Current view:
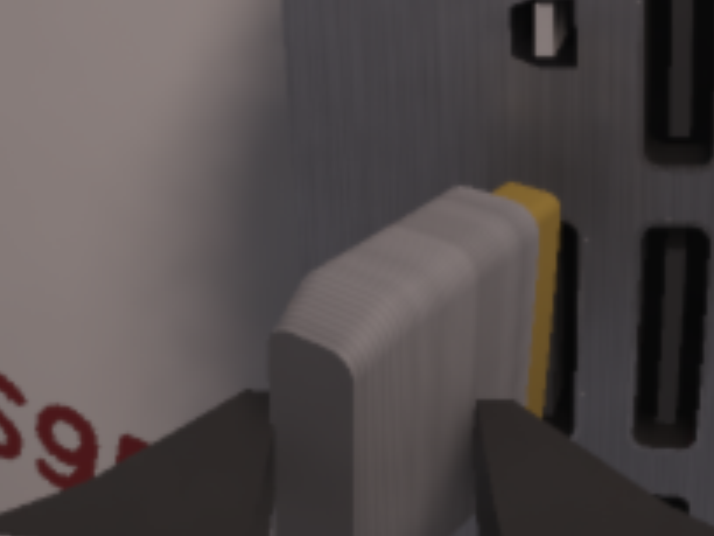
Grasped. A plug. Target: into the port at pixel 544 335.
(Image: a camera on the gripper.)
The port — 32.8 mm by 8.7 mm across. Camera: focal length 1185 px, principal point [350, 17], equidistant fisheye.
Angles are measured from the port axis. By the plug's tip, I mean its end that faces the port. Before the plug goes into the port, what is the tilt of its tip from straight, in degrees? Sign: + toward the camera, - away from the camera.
+7.4°

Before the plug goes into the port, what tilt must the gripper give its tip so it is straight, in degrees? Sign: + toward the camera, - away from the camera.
-7.4°

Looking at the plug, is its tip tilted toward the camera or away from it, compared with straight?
toward

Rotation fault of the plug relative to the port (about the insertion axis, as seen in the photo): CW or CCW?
CW

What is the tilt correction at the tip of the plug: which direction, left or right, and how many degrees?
Left, 19.2°

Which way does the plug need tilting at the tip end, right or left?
Left

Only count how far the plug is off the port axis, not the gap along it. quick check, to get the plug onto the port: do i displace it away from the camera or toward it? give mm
away from the camera, 9.0 mm

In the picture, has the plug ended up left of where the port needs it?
Yes

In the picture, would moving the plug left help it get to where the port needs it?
No
